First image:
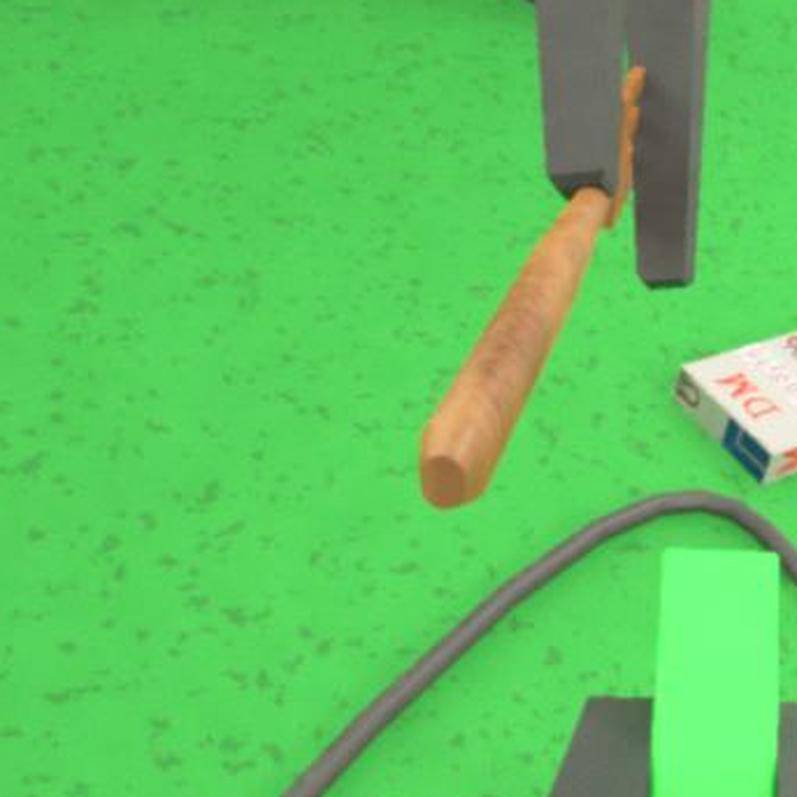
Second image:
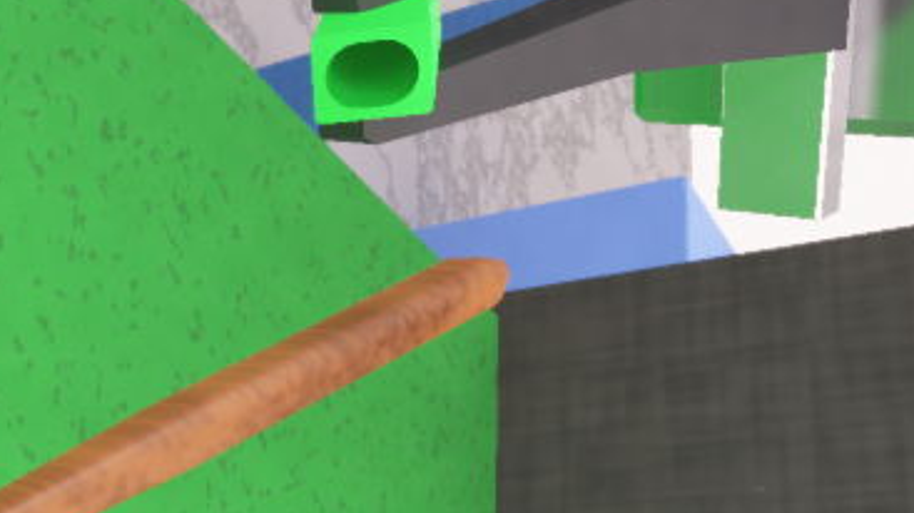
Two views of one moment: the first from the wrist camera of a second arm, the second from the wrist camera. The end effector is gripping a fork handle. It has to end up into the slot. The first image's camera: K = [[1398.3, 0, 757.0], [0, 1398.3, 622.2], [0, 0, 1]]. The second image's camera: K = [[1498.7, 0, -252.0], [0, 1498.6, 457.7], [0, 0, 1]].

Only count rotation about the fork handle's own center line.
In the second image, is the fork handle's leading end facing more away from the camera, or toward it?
away
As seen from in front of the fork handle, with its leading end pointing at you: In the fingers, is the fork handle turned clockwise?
yes
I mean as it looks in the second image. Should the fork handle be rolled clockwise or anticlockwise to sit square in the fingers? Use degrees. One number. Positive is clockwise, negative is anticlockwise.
27
